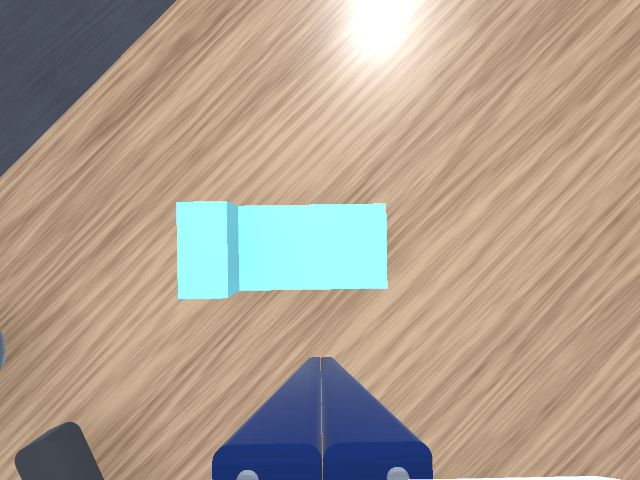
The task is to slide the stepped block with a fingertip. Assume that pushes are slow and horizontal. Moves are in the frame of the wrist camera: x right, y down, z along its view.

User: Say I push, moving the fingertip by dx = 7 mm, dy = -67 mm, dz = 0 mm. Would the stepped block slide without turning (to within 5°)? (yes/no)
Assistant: no
